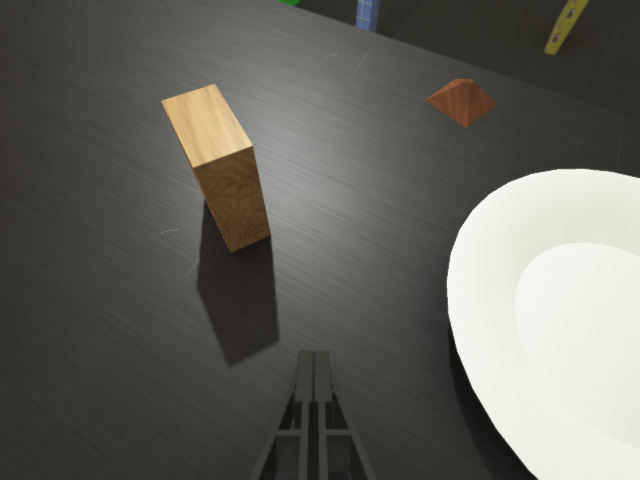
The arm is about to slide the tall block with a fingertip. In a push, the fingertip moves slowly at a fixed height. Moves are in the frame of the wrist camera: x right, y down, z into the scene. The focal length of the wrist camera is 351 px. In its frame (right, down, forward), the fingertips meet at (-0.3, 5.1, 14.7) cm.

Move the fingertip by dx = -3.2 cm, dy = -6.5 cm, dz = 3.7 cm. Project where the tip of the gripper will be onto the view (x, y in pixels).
(254, 212)

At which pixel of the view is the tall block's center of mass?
(223, 177)

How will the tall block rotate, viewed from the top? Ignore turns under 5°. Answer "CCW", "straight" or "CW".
CCW
